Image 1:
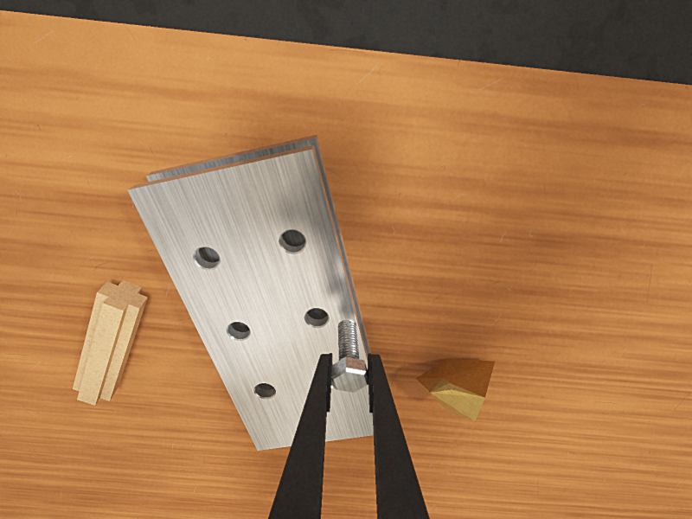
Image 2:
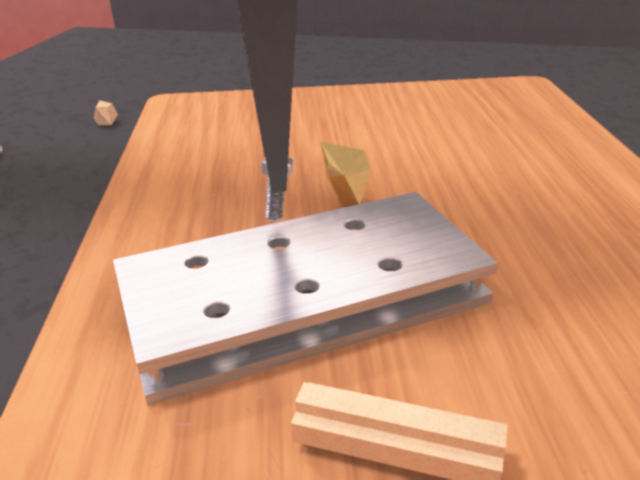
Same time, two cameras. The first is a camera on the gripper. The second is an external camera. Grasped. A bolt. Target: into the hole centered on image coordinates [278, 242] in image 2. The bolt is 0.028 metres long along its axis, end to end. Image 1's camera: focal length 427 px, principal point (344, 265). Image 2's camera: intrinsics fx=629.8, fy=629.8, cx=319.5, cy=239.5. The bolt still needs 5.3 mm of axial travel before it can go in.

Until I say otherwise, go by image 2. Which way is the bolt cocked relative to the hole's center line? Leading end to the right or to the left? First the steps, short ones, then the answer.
Leading end at (274, 217)
10 mm back along its center line: (275, 197)
If it were straight, that would be at (272, 198)
The difference has a component of 2.9 px to the right
At about 2.26 px/mm, that's 2.9 / 2.26 = 1.3 mm
Its back end leans asin(1.3 / 10) = 7° that way, so its leading end points to the left
So: Left

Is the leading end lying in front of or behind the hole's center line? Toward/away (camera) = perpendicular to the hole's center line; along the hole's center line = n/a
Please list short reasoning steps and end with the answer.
Image 2: leading end at (274, 217), hole at (278, 242)
Image 1: leading end at (347, 325), hole at (316, 318)
Let g be the gap along the axis, d the offset away from image 2's camera, and s the offset to the right in image 2
s ≈ -1.3 mm
In image 2 it looks 11.4 mm out along the axis: 0.84 g + 0.54 d = 11.4
In image 1 it looks 12.7 mm across the axis (right is positive): 1.0 d + 0.06 s = 12.7
Solving: g = 5.4 mm, d = 12.8 mm
So: Behind
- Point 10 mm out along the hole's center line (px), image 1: (314, 333)
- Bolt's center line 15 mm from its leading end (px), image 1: (348, 353)
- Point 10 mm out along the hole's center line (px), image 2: (277, 223)
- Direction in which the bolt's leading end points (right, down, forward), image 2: [-0.09, 0.87, 0.48]
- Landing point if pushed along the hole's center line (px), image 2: (274, 227)
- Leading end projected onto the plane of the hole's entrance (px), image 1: (347, 317)
